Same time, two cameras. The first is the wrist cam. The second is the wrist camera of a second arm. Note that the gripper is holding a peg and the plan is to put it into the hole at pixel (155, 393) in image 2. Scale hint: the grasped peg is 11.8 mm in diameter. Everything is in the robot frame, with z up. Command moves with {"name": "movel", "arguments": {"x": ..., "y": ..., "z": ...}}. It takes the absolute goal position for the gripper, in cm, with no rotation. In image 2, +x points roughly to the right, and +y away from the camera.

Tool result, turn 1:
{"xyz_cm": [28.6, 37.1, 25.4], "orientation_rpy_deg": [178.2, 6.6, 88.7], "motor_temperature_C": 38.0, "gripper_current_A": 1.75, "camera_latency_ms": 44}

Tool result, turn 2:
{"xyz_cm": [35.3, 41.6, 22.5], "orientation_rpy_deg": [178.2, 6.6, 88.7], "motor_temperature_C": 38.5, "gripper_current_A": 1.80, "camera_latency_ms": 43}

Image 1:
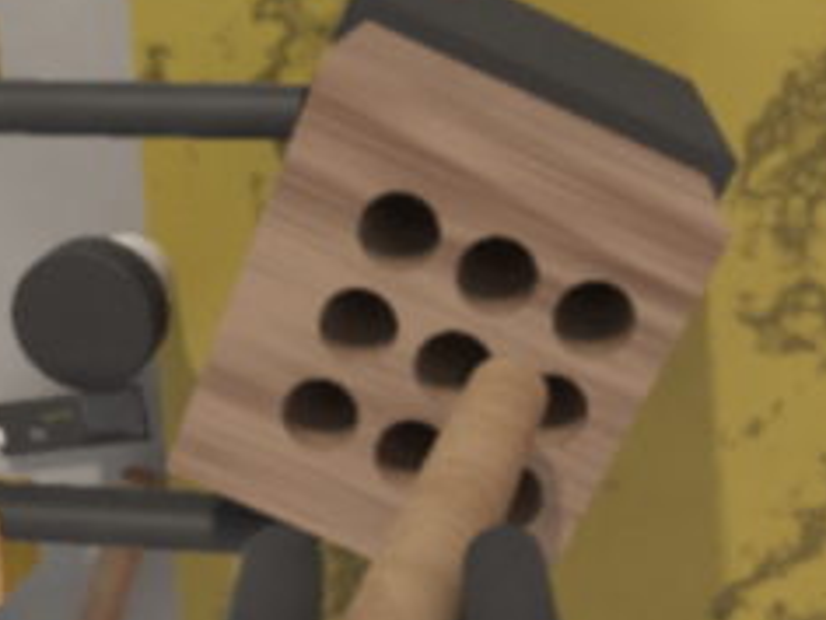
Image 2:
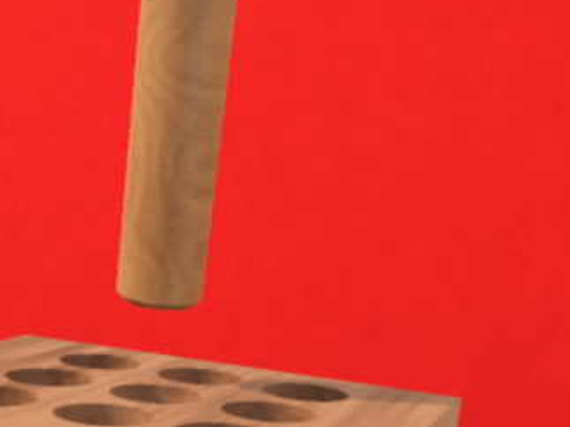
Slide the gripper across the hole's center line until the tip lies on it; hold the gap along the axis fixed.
{"name": "movel", "arguments": {"x": 35.3, "y": 40.7, "z": 22.5}}
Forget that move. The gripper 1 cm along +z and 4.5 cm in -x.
{"name": "movel", "arguments": {"x": 30.8, "y": 41.6, "z": 23.5}}
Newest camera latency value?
43 ms
